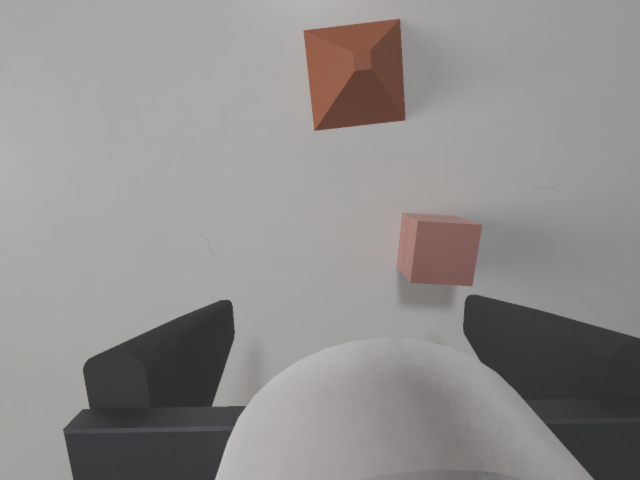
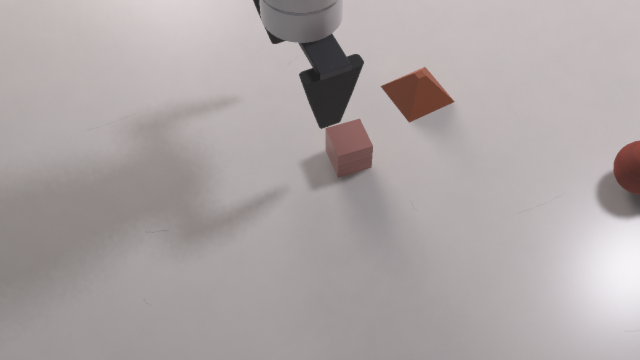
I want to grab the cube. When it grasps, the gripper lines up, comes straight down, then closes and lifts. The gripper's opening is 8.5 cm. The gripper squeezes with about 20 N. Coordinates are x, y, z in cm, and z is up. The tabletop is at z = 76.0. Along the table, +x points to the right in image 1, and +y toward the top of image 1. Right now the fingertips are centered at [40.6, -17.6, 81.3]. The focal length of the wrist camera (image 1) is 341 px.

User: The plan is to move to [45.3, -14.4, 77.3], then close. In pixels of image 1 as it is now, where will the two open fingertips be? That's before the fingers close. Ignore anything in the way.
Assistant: [351, 219] and [534, 215]

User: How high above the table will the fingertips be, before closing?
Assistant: 1.3 cm

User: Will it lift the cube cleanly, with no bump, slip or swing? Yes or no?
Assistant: Yes

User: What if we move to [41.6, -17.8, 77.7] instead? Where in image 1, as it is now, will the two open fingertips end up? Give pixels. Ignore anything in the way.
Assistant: [273, 290] and [453, 287]

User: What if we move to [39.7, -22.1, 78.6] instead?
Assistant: [233, 383] and [412, 380]

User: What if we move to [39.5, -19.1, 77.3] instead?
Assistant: [231, 312] and [404, 309]

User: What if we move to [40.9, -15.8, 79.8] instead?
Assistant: [246, 261] and [458, 257]
